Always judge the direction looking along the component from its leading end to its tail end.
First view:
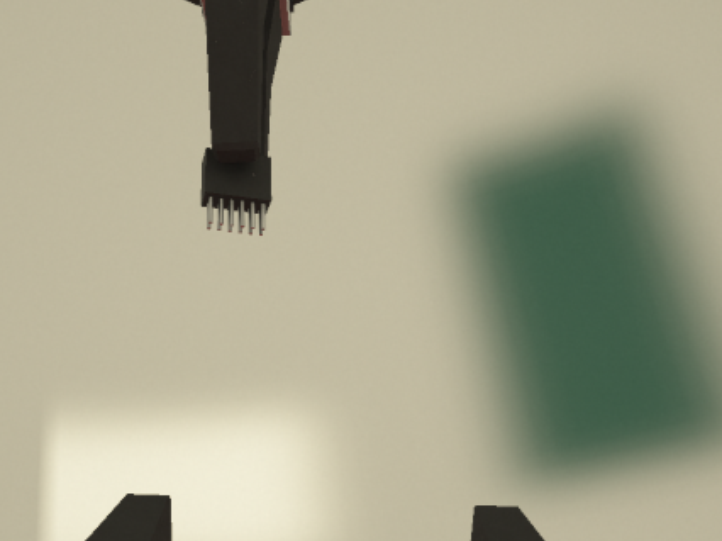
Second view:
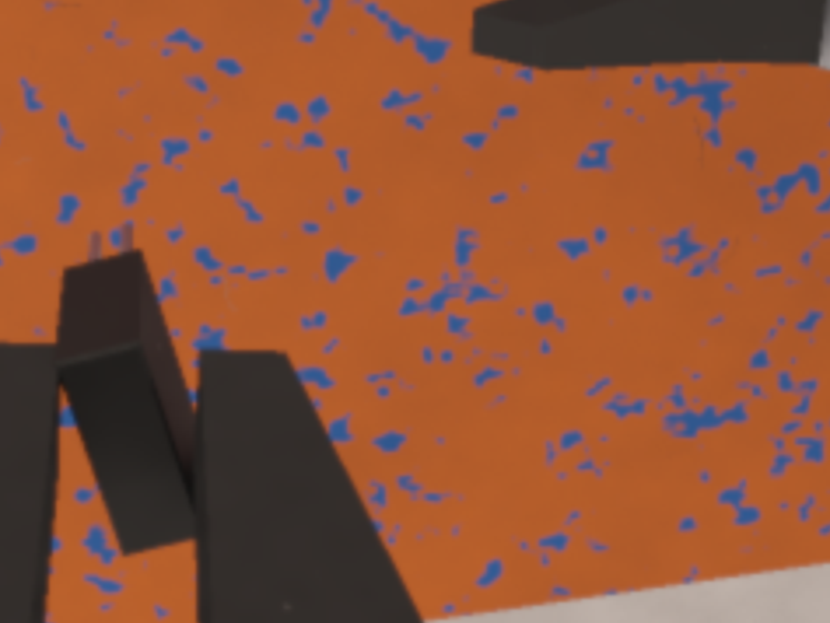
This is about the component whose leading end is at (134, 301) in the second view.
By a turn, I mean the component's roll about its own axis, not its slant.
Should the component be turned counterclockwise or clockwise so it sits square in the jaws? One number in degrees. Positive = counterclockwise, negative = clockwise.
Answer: 18.2
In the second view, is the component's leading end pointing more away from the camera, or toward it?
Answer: Away
